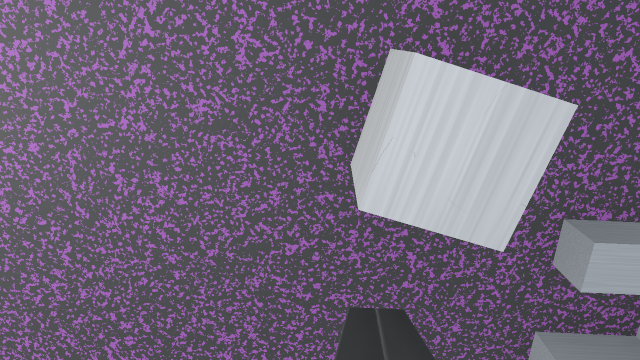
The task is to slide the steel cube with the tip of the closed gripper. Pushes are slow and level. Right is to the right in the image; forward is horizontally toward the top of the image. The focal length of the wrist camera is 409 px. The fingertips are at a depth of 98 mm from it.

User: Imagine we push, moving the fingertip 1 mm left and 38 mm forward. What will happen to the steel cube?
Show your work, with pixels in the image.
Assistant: The push goes from (374, 322) to (376, 172).
In the image, it goes mostly up.
The center of mass is at (441, 140).
The push's line passes left of the center of mass.
Pushing up, left of the center of mass, turns it clockwise.
Answer: It slides, and turns clockwise by about 10° (seen from above).

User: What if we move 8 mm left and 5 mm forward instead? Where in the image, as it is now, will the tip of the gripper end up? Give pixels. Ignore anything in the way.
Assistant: (342, 305)
